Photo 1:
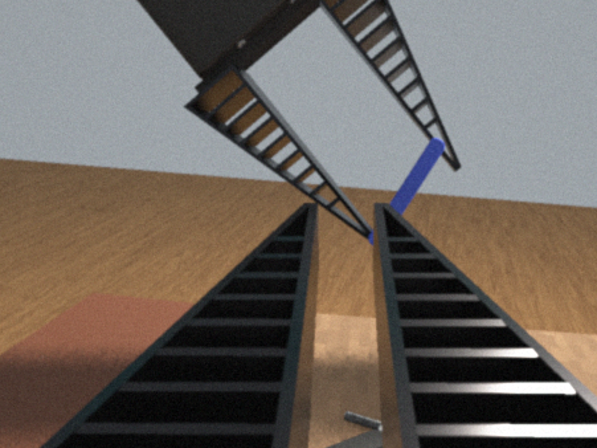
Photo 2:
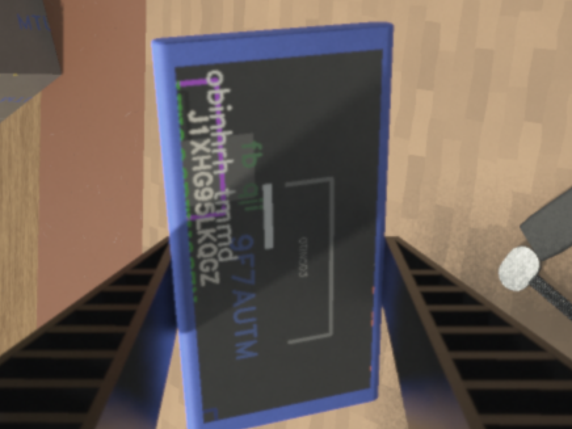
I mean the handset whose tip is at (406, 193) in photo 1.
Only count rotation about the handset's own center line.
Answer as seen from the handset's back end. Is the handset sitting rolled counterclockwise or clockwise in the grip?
Clockwise
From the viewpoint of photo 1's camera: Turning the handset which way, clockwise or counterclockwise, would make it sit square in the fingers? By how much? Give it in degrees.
18° clockwise
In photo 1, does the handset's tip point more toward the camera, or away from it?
Toward
